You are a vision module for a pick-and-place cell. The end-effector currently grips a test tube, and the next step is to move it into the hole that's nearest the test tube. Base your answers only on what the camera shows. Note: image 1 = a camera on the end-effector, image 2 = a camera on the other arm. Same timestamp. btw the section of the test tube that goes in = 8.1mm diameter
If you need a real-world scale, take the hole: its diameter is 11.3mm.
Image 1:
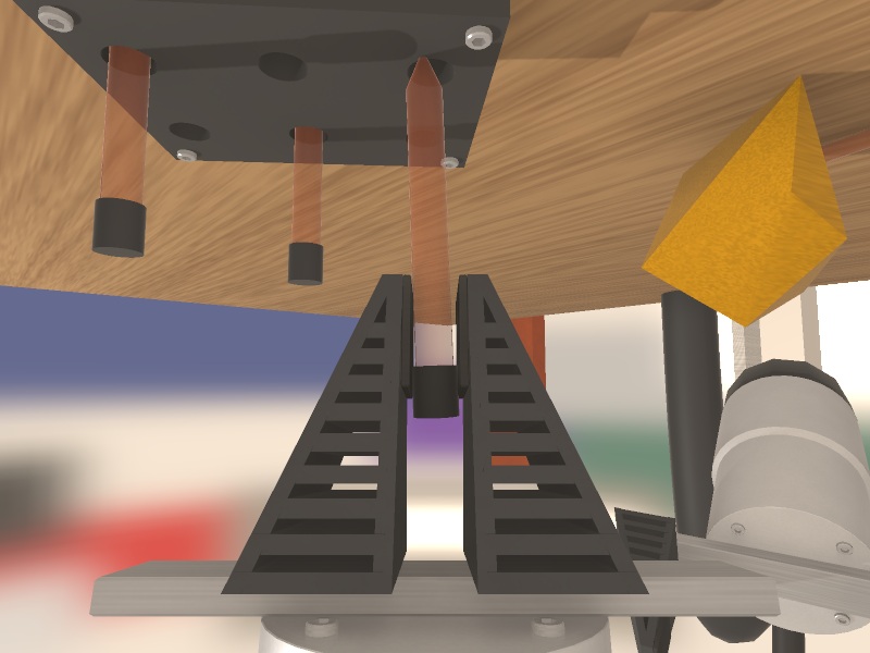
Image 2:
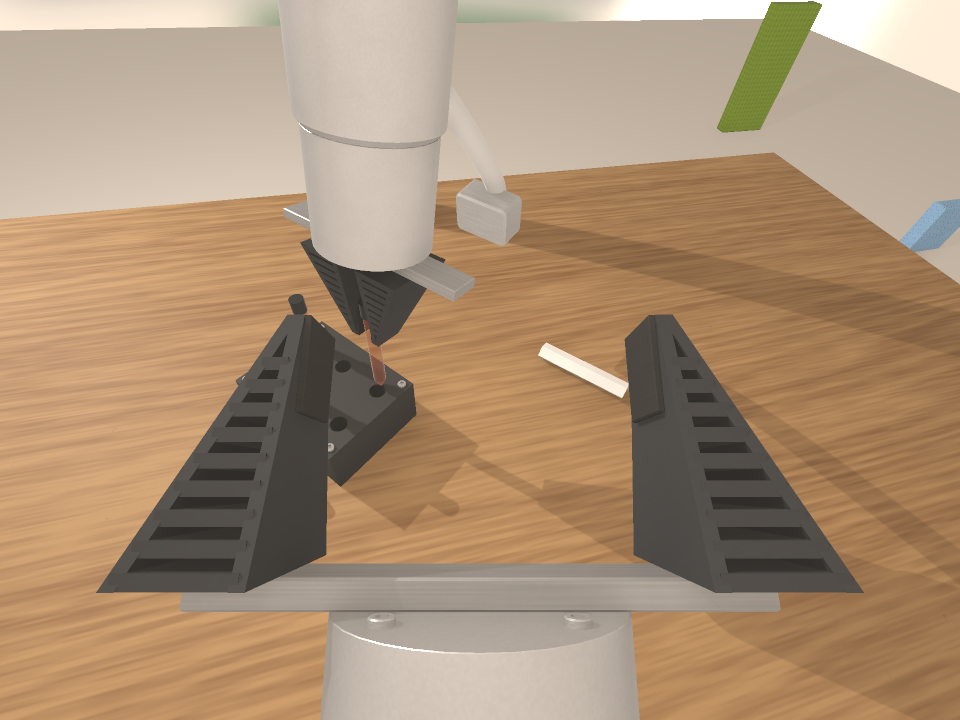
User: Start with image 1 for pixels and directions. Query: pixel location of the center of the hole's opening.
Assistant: [430, 73]
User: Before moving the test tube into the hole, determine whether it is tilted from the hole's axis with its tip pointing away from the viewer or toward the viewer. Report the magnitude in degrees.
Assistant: toward, 0.5°
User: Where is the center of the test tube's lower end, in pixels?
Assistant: [423, 59]
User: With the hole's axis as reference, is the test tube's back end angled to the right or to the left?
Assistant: right
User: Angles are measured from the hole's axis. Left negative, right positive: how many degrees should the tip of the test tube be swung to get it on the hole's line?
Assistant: 2.1°
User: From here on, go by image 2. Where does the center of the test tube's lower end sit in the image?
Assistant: [381, 384]
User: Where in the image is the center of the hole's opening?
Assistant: [377, 390]
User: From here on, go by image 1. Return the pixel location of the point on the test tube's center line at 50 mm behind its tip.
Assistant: [431, 280]
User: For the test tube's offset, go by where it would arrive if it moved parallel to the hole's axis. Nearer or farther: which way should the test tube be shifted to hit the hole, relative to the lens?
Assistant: Farther
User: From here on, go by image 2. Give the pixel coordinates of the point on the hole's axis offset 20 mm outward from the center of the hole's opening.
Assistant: [373, 372]
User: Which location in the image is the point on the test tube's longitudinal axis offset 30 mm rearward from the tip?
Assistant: [376, 356]
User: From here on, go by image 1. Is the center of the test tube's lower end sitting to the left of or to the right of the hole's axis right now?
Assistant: left
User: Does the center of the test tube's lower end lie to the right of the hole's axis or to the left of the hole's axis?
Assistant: left
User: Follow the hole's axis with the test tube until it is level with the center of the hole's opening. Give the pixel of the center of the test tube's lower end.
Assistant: [423, 58]
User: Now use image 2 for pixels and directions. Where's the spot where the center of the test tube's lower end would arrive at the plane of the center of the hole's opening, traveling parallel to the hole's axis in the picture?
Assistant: [381, 384]
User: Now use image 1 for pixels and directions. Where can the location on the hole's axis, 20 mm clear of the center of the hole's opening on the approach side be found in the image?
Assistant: [430, 155]
